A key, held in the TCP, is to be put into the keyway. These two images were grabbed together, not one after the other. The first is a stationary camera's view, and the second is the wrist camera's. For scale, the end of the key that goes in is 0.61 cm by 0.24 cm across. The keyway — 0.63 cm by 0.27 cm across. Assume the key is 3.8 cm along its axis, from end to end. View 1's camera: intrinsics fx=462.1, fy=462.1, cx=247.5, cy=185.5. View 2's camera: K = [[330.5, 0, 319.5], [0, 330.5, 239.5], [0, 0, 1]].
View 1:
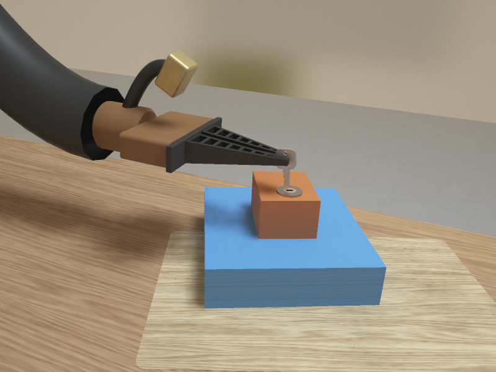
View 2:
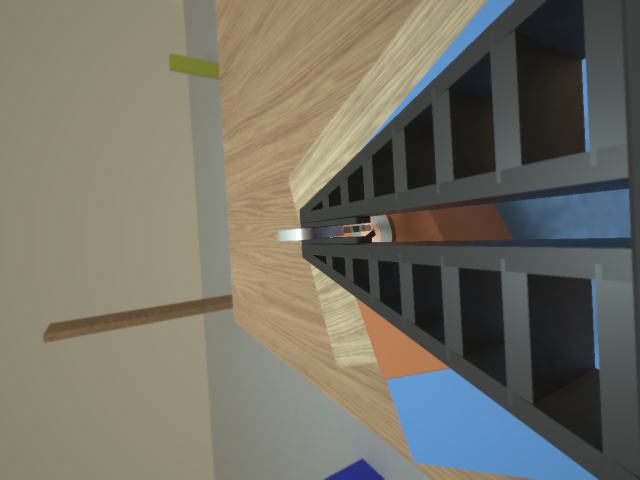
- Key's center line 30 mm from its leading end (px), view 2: (308, 233)
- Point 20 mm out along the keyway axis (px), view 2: (329, 238)
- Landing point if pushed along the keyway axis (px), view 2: (373, 227)
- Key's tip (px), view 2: (369, 227)

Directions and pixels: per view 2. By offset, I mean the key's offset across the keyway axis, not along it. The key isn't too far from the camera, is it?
No, it isn't.

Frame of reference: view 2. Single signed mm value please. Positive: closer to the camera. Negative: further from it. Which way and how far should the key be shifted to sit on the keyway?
-2.2
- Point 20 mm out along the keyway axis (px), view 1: (291, 170)

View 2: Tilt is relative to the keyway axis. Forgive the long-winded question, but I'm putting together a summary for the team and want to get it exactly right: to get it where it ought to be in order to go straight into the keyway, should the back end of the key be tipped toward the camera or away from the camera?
Away

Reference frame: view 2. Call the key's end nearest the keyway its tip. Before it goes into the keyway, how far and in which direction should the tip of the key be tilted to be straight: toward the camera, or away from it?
6° toward the camera

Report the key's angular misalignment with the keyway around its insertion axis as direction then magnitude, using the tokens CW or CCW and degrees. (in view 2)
CW 25

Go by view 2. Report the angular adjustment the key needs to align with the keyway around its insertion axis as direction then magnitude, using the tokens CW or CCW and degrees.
CCW 25
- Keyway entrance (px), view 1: (289, 190)

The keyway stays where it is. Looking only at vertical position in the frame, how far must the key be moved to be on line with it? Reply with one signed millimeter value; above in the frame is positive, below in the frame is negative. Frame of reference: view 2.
-3.2 mm

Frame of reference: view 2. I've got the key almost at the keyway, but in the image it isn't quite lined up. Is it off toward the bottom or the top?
top
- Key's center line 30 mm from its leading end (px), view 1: (285, 157)
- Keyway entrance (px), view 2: (370, 235)
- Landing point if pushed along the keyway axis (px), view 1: (286, 191)
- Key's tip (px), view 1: (286, 188)

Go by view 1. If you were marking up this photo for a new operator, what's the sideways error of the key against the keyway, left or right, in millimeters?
Left, 2.8 mm

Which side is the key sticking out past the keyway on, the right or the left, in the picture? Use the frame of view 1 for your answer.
left
